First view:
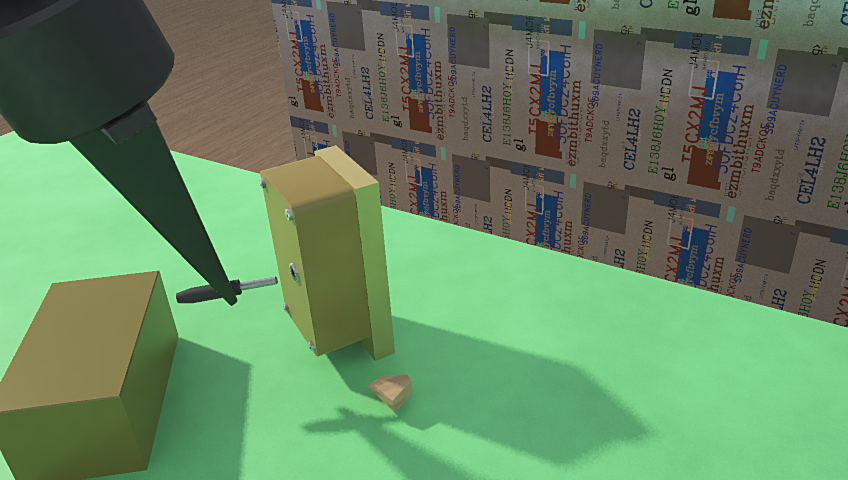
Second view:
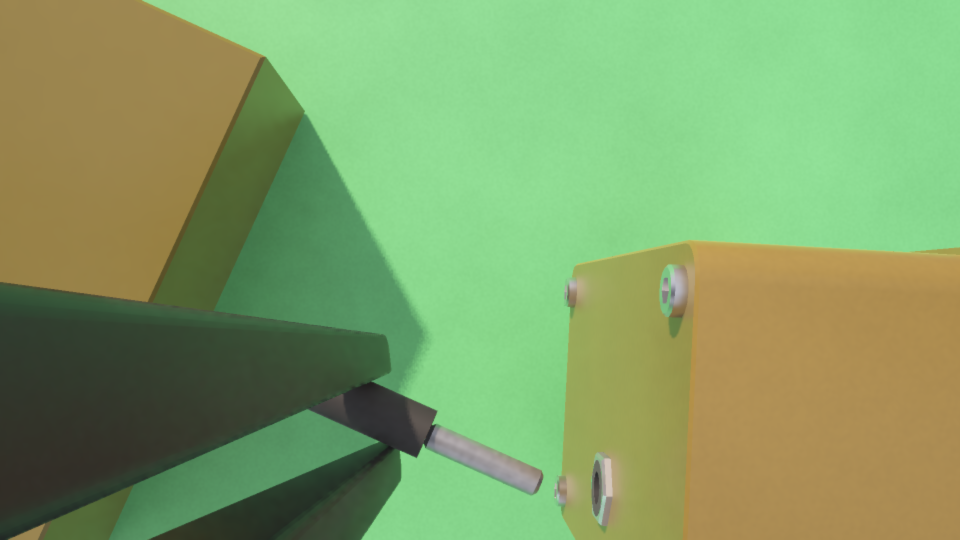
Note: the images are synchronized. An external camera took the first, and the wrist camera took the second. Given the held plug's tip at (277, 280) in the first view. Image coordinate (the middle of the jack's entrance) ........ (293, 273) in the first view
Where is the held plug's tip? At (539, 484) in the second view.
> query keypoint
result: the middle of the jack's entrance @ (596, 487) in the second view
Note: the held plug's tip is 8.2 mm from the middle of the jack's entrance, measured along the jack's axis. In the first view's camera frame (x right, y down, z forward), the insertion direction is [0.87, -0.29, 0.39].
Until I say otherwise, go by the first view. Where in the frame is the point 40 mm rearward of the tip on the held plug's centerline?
(193, 295)
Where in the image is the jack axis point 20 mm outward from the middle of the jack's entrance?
(253, 286)
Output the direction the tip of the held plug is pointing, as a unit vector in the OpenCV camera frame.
[0.98, -0.18, 0.06]
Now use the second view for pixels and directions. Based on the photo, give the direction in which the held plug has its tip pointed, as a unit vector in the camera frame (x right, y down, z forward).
[0.91, 0.40, -0.03]
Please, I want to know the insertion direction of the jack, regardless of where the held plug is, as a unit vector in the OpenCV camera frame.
[1.00, 0.05, 0.05]
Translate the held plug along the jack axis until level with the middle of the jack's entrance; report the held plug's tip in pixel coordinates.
(595, 487)
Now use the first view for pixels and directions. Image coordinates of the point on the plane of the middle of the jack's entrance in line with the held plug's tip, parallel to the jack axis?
(293, 274)
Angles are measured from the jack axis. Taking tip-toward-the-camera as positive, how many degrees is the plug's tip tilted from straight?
19.6 degrees
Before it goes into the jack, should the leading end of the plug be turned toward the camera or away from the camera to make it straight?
away
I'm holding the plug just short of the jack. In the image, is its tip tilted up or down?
Down
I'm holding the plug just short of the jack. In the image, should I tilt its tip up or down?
Up
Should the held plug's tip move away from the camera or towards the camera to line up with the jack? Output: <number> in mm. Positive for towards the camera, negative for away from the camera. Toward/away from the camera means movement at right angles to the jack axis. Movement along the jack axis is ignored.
0
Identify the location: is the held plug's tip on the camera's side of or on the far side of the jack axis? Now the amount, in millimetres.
0 mm
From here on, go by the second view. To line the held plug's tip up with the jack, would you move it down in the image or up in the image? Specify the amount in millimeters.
0 mm
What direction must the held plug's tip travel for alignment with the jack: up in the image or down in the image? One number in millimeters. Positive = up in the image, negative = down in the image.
0
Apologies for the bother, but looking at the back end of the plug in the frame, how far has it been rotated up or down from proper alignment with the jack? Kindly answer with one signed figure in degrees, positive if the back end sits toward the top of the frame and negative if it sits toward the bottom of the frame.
+21.1°
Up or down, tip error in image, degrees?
Down 21.1°
